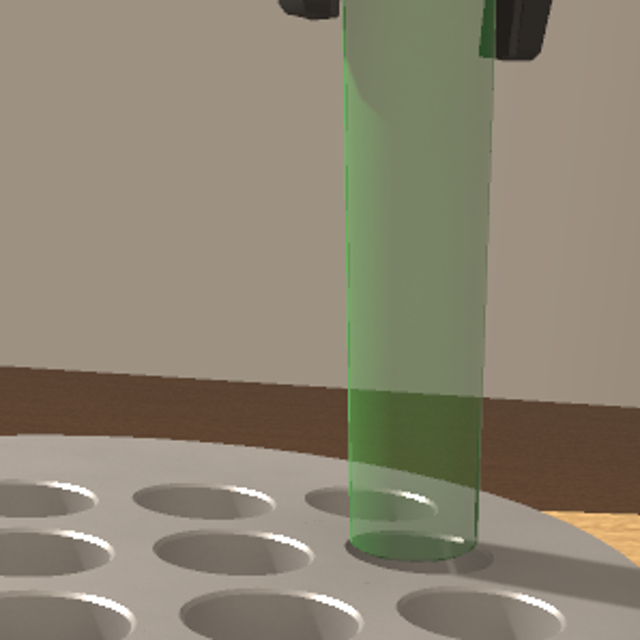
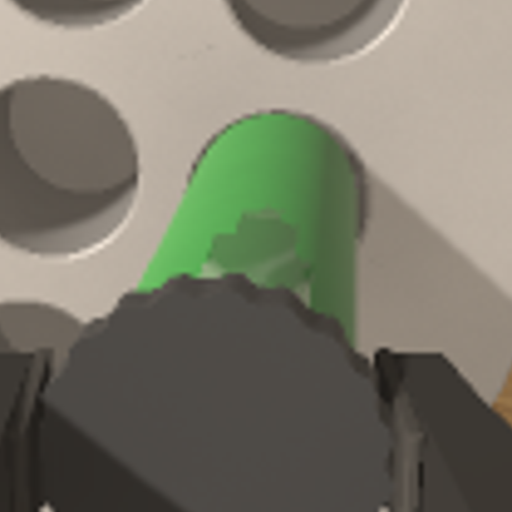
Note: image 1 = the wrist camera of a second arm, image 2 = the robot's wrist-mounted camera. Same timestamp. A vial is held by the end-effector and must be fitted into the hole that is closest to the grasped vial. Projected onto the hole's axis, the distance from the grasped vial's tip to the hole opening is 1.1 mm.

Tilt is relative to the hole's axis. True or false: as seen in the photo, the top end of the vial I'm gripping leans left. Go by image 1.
True

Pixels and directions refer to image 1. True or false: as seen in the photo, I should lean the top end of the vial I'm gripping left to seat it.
False

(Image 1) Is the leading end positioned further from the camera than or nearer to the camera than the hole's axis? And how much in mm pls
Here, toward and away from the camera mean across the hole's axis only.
2 mm further

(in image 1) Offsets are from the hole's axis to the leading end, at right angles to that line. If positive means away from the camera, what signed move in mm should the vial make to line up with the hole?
-2 mm

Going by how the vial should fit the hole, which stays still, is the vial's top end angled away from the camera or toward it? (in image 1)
The top end is angled 2 degrees toward the camera.

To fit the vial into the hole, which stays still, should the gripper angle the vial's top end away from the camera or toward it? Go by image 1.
Angle the top end 2 degrees away from the camera.

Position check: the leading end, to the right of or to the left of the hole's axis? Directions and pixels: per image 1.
left

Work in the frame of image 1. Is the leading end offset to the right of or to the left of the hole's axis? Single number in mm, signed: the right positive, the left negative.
-2
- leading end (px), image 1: [414, 544]
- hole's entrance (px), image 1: [420, 551]
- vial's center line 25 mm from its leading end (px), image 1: [415, 432]
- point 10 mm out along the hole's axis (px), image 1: [423, 507]
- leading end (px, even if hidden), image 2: [275, 194]
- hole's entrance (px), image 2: [278, 204]
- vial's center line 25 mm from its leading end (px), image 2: [266, 230]
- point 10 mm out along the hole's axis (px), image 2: [279, 218]
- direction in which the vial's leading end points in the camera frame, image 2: [0.11, -0.31, 0.95]
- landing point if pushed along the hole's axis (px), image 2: [275, 192]
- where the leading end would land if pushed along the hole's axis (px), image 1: [413, 548]
